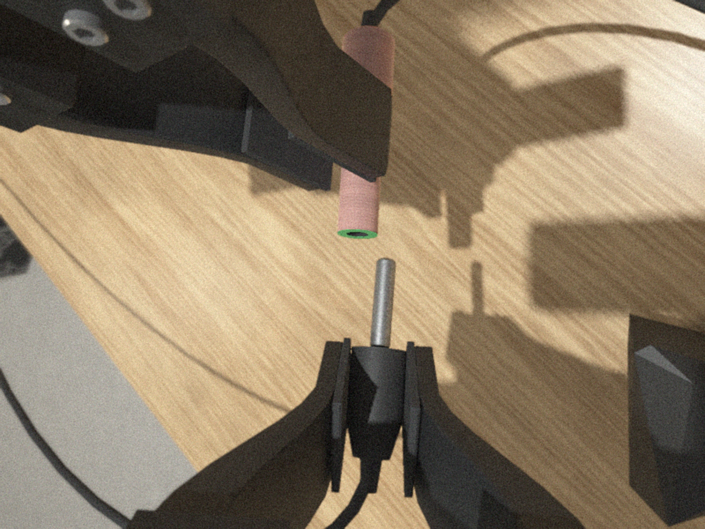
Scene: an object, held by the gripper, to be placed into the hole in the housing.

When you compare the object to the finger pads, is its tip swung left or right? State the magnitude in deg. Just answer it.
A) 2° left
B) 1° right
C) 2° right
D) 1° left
C
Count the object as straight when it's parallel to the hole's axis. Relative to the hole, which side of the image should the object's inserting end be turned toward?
Left
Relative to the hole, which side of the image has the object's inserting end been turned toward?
Right
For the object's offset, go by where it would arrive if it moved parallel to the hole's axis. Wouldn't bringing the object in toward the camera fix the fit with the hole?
Yes
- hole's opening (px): (357, 234)
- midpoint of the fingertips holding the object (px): (377, 378)
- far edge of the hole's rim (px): (357, 236)
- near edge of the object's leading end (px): (386, 257)
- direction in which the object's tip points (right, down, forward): [0.09, -0.97, 0.22]
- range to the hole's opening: 11.0 cm
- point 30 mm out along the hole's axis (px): (348, 387)
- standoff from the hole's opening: 0.4 cm
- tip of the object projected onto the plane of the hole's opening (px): (387, 237)
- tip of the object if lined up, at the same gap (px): (356, 255)
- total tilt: 3°
